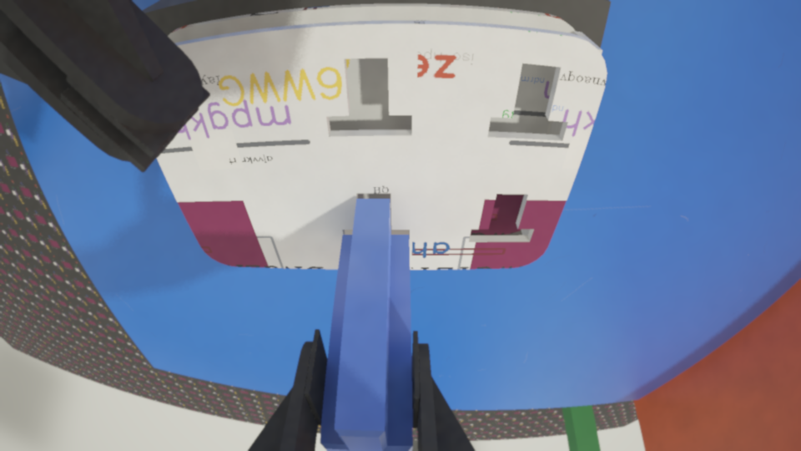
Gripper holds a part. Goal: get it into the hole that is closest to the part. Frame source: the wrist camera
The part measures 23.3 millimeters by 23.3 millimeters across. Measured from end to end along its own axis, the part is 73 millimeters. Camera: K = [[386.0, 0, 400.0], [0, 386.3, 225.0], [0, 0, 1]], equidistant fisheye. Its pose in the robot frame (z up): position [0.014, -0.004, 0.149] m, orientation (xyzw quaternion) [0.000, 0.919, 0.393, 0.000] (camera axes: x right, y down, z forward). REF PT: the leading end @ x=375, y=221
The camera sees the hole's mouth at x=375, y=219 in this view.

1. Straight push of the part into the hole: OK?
Yes. It's lined up and straight, so slide it straight in.

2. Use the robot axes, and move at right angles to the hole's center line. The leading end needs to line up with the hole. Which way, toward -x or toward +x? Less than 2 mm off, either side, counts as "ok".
ok

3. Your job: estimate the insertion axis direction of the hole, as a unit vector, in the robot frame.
[0.00, 0.00, -1.00]

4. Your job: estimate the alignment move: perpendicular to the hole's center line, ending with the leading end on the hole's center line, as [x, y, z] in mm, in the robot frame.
[0.0, 0.0, 0.0]

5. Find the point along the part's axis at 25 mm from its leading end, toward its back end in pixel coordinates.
x=371, y=282

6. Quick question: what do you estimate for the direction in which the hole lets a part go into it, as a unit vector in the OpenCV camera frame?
[0.00, -0.72, 0.69]

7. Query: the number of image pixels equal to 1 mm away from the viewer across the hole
2.1

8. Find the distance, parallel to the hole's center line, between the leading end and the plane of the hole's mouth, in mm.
1.1 mm

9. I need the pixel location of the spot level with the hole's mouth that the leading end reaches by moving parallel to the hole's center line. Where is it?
x=375, y=219
